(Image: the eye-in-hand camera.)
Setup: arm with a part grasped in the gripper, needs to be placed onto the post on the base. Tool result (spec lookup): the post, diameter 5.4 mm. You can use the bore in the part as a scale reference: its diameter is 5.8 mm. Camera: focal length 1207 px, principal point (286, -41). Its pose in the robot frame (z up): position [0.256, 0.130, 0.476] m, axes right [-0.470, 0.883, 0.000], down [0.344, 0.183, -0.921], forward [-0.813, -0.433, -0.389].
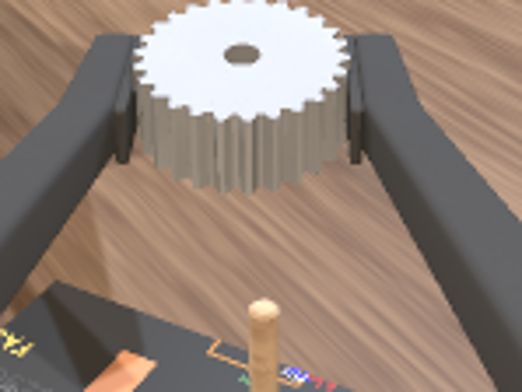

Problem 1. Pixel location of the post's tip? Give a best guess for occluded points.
(263, 307)

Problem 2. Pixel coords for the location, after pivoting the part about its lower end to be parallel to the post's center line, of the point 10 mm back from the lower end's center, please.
(242, 70)

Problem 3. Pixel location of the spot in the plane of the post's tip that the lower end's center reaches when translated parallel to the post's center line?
(246, 322)

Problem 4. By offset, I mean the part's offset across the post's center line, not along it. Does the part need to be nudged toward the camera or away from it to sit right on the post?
Away from it

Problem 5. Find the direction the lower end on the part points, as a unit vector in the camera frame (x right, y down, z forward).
[-0.01, 0.86, 0.51]

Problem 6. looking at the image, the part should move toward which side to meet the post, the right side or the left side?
the right side

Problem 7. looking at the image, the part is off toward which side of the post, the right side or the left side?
the left side

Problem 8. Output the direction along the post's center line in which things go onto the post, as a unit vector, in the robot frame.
[0.00, 0.00, -1.00]

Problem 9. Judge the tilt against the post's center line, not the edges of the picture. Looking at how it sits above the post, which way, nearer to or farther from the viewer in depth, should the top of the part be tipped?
Away from the viewer

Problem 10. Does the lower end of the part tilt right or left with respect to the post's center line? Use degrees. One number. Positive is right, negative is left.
0

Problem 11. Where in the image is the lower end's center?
(243, 125)

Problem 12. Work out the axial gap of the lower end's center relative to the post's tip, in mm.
39.7 mm

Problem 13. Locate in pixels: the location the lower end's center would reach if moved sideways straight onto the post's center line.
(262, 112)

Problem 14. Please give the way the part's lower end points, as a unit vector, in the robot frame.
[-0.11, -0.07, -0.99]

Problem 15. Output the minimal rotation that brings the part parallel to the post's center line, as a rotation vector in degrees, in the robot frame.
[4, -6, 0]
